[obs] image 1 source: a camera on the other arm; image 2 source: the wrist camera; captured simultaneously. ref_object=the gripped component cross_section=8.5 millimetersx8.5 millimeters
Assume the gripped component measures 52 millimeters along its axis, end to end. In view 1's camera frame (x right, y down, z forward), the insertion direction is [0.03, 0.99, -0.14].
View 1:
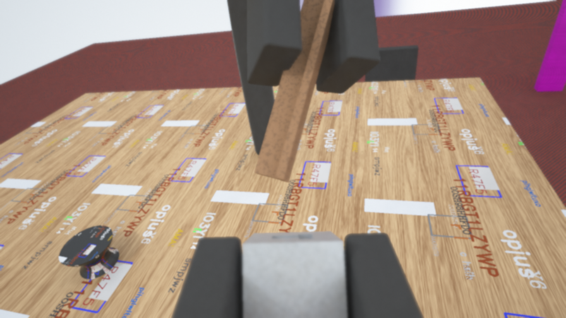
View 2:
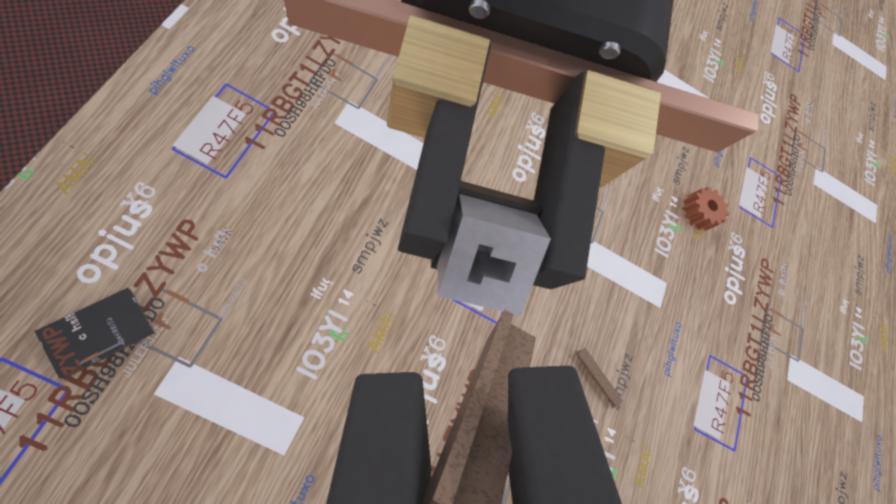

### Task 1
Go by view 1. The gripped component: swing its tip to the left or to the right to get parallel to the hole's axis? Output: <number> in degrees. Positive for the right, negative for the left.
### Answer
+17

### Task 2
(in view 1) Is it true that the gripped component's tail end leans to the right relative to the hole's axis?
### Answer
Yes

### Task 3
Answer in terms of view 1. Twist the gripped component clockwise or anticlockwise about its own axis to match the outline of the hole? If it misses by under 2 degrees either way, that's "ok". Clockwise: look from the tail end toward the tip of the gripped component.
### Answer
Anticlockwise

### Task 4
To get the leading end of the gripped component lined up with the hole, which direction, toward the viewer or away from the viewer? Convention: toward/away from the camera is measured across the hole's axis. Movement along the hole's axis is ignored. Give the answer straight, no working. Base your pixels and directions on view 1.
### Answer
Toward

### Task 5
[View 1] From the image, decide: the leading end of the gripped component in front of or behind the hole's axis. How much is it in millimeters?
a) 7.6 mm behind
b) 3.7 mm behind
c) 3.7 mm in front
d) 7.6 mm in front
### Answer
a

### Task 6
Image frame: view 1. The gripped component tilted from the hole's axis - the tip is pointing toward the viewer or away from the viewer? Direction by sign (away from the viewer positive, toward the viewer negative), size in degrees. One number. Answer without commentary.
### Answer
0
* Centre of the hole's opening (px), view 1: [292, 236]
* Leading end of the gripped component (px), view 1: [271, 177]
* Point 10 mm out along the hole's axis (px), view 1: [291, 194]
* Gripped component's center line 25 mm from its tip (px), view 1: [295, 89]
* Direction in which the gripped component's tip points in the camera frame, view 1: [-0.27, 0.96, -0.13]
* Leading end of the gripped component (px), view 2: [513, 334]
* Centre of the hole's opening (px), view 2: [493, 267]
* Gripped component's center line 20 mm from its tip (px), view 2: [497, 387]
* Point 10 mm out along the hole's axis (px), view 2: [498, 287]
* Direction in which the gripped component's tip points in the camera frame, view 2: [0.26, -0.29, 0.92]
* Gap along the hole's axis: 14.7 mm
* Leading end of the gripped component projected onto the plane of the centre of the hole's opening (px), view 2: [504, 300]
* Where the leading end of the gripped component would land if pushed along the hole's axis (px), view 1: [272, 233]
